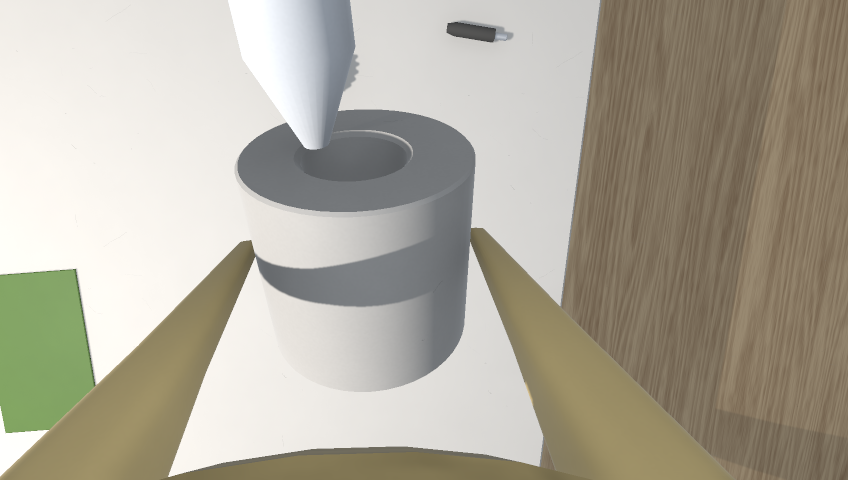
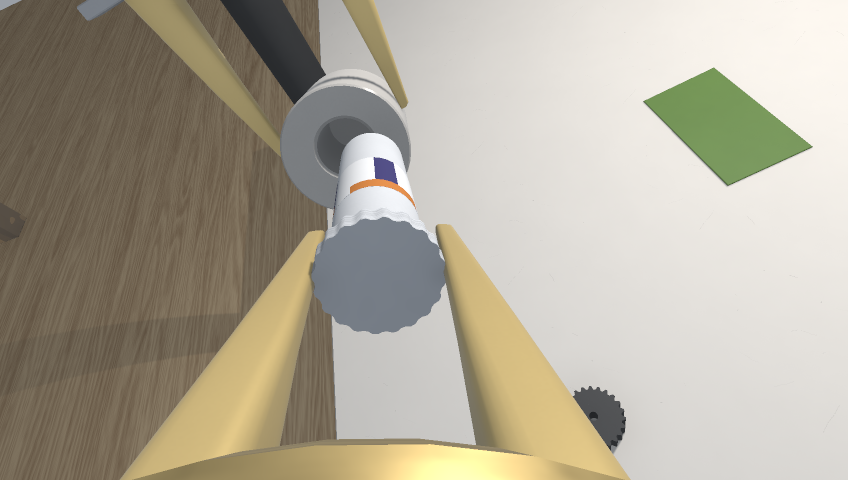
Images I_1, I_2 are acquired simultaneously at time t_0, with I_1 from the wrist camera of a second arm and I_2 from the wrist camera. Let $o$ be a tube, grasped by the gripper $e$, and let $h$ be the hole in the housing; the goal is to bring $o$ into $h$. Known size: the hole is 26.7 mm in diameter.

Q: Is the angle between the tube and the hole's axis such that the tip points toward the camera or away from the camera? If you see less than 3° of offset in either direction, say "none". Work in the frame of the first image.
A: none

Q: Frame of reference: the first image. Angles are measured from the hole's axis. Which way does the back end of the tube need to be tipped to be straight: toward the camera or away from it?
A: The back end needs to be tipped toward the camera.

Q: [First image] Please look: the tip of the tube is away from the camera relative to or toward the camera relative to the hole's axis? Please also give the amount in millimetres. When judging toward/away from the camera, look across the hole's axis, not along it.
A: 6.4 mm away

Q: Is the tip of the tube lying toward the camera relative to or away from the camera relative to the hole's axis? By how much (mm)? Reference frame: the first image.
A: 6.4 mm away

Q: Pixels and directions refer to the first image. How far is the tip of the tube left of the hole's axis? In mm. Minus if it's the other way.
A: +9.1

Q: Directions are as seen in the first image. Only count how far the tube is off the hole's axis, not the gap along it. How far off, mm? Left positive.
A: 9.1 mm

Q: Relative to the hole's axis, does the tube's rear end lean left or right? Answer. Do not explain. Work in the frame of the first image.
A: Left

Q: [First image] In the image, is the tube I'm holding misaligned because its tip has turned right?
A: Yes

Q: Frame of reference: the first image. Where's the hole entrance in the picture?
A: [354, 153]

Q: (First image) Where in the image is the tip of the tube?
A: [316, 144]

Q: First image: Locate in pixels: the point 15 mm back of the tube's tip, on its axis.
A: [305, 85]

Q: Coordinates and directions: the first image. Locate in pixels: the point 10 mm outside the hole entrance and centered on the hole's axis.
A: [350, 114]

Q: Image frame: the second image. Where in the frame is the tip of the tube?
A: [370, 149]

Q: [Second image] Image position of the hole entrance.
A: [346, 148]

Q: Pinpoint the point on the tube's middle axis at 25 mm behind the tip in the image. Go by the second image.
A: [371, 165]

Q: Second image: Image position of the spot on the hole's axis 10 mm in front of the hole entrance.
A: [344, 154]

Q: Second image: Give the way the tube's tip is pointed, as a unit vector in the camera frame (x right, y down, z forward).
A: [-0.12, -0.43, 0.90]

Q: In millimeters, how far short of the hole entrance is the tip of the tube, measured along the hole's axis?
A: 0.3 mm

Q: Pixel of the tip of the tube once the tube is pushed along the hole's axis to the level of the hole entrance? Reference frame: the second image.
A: [370, 148]

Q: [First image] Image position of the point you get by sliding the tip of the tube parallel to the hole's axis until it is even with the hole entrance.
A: [316, 145]

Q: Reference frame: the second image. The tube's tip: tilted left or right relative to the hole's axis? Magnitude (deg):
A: 3° left

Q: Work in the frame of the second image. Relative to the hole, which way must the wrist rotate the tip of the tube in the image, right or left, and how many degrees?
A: Right, 3 degrees
